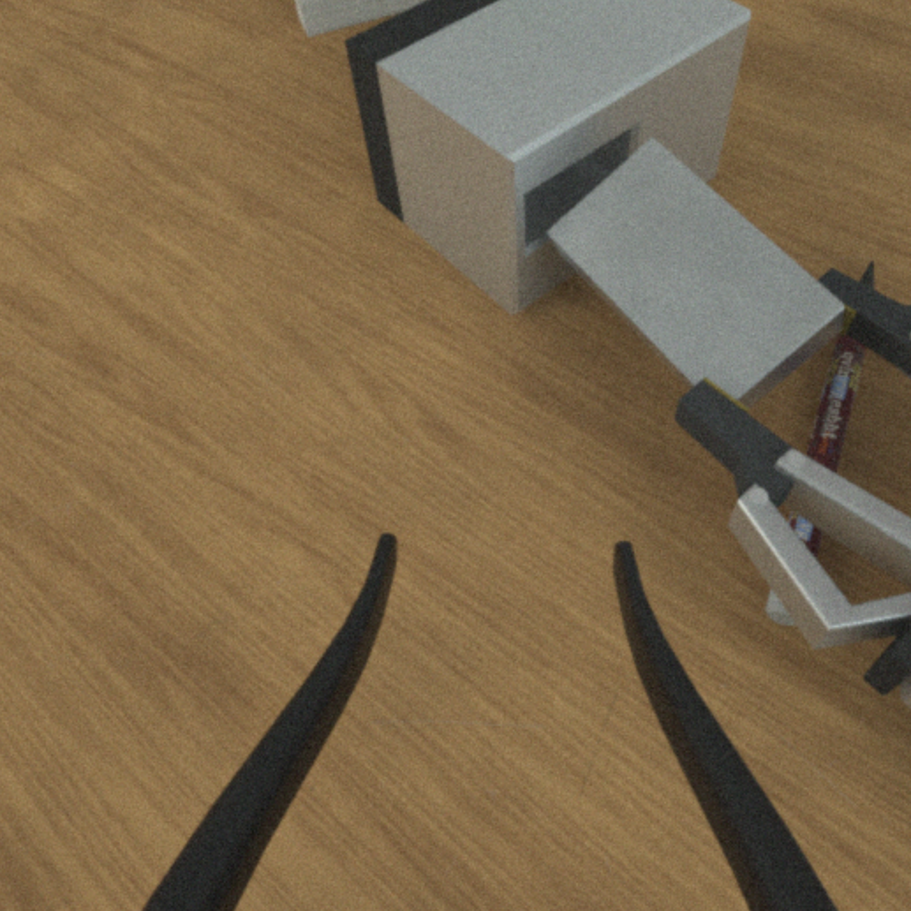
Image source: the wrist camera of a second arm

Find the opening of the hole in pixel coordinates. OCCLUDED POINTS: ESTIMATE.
(582, 189)
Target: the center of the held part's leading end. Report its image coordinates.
(604, 198)
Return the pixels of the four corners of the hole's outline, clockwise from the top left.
(528, 196), (635, 129), (629, 183), (529, 249)
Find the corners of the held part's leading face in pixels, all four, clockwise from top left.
(547, 230), (650, 138), (659, 168), (562, 254)
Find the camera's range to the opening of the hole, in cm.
29.0 cm
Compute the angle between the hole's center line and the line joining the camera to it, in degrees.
59°
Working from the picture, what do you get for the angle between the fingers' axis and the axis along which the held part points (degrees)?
9°
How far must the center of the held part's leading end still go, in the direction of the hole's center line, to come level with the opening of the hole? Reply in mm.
10.3 mm
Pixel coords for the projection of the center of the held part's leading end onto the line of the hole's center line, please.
(603, 205)
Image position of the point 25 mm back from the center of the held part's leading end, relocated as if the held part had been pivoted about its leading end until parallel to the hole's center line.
(661, 237)
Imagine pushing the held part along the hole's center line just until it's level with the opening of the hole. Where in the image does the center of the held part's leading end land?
(582, 183)
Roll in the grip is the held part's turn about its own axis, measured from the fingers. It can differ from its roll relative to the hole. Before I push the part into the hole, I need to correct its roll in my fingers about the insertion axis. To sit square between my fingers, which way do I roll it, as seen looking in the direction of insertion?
Clockwise
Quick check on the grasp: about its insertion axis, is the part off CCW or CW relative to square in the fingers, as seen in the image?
CCW
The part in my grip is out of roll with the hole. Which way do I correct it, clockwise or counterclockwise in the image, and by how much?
Clockwise, by 25°.
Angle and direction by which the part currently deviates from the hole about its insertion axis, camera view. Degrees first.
25° counterclockwise
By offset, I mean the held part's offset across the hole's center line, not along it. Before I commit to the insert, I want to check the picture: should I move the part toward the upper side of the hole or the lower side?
Move it toward the lower side in the picture.
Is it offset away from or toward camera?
Toward
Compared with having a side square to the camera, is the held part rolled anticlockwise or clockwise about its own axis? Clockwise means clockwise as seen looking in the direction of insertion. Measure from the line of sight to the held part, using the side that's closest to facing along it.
Clockwise
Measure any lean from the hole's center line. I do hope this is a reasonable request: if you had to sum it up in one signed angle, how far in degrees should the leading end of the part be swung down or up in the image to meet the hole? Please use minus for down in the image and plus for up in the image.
-7°
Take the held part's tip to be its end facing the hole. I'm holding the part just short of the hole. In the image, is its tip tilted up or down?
Up
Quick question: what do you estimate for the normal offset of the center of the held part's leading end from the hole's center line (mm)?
2.8 mm
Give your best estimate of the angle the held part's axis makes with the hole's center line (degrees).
7°
